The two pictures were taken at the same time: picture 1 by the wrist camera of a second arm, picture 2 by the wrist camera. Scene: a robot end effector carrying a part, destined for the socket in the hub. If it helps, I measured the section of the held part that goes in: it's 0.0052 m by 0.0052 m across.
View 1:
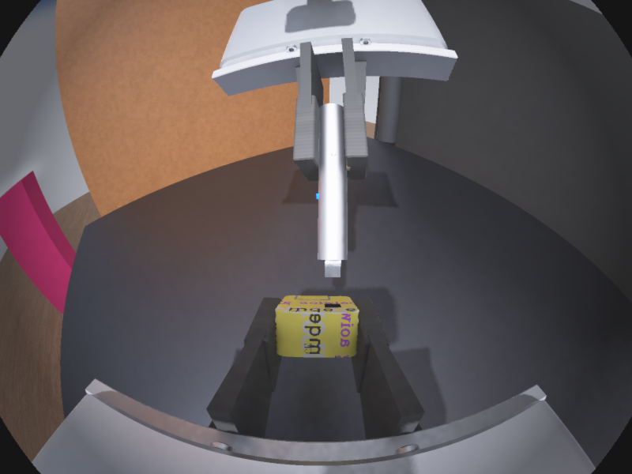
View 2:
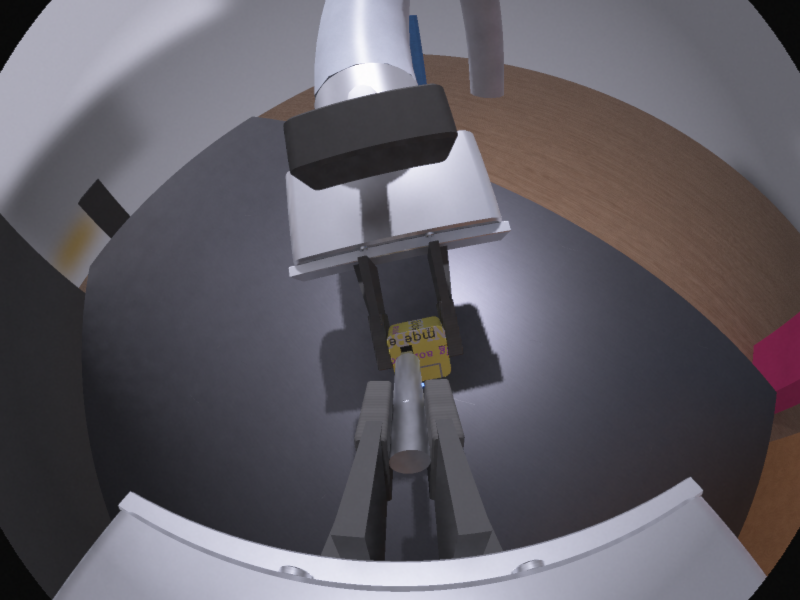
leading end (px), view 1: x=332, y=276
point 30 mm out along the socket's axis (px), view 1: x=333, y=221
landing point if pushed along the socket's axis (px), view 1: x=331, y=306
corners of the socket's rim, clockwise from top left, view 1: x=324, y=303, x=340, y=303, x=341, y=307, x=324, y=307
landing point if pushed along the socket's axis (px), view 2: x=407, y=347
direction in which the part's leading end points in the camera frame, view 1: [-0.01, 1.00, -0.06]
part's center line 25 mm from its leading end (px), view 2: x=408, y=384

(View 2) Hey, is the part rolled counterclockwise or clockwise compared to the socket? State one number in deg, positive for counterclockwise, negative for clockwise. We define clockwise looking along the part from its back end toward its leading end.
0

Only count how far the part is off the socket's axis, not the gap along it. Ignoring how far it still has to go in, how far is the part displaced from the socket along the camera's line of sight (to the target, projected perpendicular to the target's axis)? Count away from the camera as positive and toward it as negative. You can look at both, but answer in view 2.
-2 mm

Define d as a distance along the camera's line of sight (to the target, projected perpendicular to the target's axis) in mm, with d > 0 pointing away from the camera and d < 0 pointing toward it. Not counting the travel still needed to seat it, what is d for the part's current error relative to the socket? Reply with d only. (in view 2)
-2
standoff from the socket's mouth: 11 mm
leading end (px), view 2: x=407, y=356
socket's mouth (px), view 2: x=406, y=351
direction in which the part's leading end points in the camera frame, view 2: [0.01, -0.22, 0.98]
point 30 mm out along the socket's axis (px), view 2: x=407, y=381
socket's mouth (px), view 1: x=332, y=305

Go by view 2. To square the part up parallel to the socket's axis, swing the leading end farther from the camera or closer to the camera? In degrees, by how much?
0°
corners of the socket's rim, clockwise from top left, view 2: x=399, y=347, x=411, y=344, x=414, y=355, x=402, y=357
